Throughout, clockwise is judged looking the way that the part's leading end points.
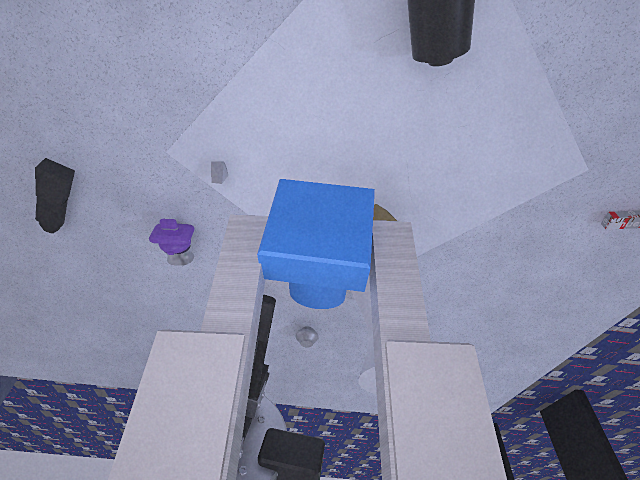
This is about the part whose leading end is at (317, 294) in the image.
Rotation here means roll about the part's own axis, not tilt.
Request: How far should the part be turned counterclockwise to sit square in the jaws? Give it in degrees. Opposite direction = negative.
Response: 6
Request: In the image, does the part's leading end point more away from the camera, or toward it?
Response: away
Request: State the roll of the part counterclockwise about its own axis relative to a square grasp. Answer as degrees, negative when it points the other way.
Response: -6
